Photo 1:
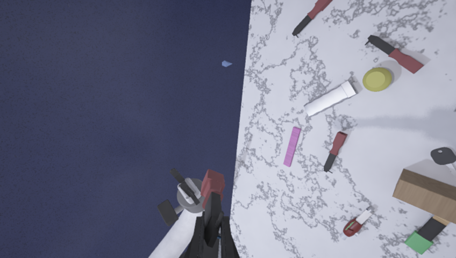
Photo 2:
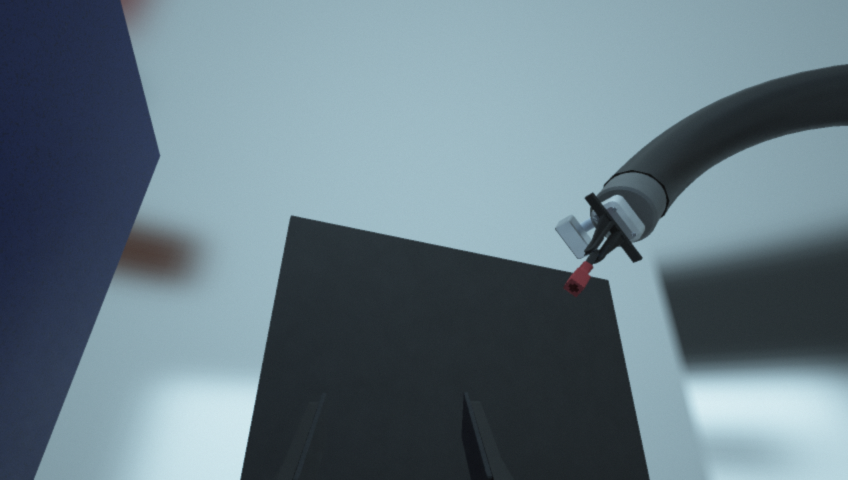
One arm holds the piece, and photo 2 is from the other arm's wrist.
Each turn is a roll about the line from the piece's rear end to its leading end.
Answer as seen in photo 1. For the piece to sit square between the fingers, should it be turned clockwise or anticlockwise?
anticlockwise
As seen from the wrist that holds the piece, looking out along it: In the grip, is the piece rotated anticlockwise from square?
no
